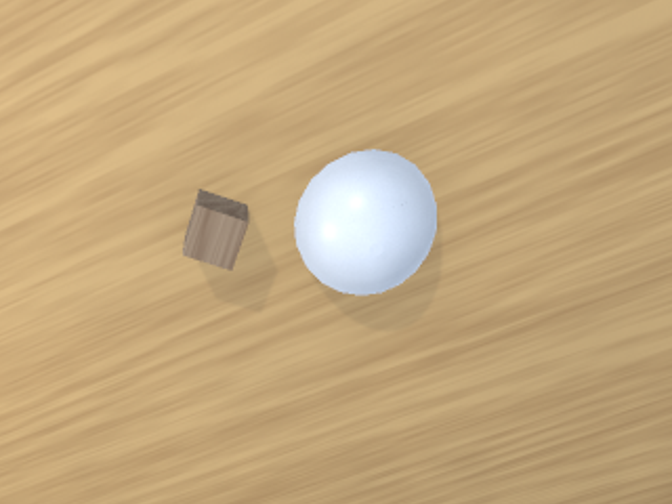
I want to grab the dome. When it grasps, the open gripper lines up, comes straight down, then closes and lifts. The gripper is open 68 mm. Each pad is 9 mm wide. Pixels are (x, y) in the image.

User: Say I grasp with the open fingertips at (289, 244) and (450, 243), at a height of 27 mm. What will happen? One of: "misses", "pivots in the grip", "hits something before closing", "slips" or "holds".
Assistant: slips
